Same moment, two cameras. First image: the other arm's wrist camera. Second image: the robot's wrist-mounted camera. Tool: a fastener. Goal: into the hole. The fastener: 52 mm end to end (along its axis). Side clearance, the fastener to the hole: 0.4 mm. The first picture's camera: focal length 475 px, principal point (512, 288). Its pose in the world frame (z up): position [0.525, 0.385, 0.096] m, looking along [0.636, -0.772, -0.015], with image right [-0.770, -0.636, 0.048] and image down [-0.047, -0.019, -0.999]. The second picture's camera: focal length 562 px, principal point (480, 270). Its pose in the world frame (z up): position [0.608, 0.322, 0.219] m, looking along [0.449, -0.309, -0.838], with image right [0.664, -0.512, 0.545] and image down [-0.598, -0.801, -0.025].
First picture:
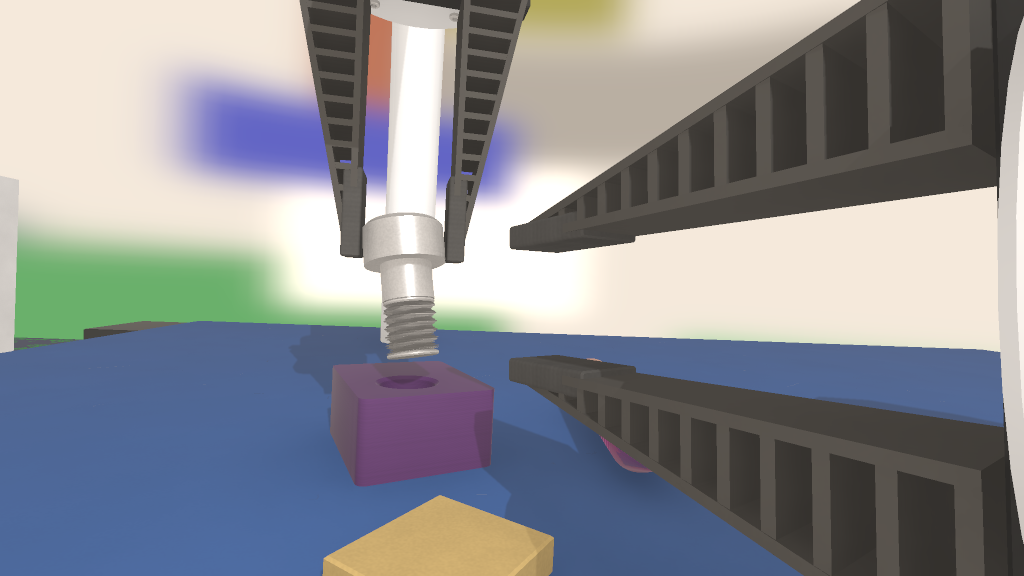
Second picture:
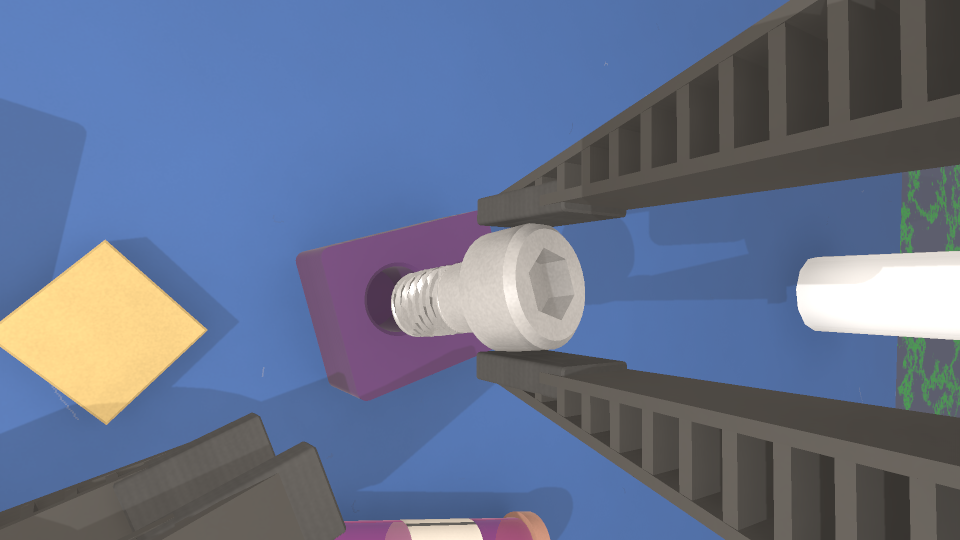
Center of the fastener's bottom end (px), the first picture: (413, 356)
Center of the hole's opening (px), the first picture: (407, 381)
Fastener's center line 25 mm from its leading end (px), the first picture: (408, 291)
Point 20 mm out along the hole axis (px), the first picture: (410, 328)
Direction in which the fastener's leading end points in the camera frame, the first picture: [0.12, 0.98, -0.17]
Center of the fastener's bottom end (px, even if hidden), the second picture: (415, 305)
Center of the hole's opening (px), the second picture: (399, 299)
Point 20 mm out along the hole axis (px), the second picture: (429, 300)
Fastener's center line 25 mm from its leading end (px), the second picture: (473, 296)
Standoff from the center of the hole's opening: 9.2 mm
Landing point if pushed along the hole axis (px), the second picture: (402, 304)
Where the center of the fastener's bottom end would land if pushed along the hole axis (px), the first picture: (412, 381)
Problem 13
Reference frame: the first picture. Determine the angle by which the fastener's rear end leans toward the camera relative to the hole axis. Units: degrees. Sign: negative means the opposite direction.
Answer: -12.5
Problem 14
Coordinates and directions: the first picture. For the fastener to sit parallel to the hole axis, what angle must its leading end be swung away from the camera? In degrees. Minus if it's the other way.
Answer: 12.5
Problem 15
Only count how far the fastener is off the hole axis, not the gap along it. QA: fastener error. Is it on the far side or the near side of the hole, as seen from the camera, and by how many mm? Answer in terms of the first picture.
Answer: Far side, 1.1 mm
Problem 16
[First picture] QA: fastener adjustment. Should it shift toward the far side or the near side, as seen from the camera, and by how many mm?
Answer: Near side, 1.1 mm
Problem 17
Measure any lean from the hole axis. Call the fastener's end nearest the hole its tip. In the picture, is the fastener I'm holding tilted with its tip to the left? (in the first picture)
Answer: No
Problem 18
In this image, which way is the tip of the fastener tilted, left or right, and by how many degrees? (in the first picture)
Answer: Right, 7.2 degrees
